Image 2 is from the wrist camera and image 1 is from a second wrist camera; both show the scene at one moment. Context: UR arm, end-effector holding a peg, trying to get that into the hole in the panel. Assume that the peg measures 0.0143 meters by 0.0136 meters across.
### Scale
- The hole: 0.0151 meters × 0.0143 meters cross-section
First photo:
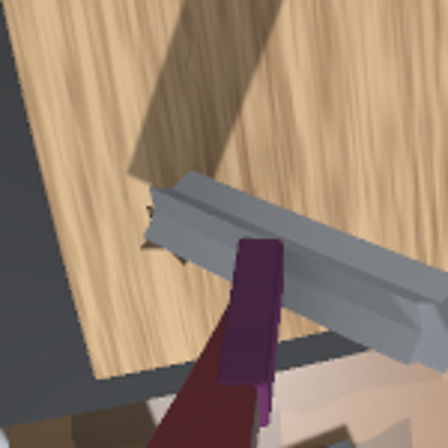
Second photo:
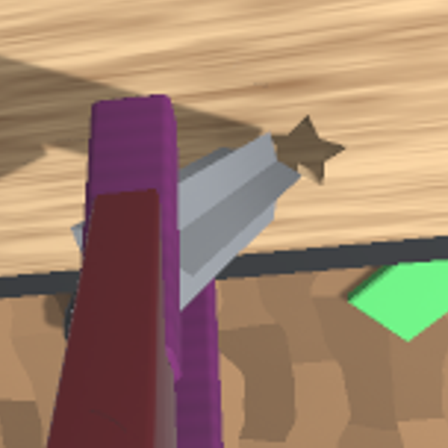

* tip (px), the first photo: [174, 210]
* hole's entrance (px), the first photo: [178, 230]
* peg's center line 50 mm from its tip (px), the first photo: [383, 303]
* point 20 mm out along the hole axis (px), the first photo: [194, 296]
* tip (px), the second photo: [257, 174]
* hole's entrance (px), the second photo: [300, 152]
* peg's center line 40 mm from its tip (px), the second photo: [185, 227]
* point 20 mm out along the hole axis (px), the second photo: [301, 236]
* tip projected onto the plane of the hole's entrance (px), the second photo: [258, 157]
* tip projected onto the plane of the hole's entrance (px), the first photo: [171, 196]
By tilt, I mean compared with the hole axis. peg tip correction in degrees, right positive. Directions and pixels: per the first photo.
30
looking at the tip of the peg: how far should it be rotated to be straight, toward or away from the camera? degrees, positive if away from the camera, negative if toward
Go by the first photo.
-5°
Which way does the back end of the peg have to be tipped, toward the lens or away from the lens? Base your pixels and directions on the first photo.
Away from the lens
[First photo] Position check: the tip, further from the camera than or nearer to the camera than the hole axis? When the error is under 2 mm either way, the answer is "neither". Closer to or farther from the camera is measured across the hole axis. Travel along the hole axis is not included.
nearer
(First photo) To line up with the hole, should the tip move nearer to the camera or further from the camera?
further
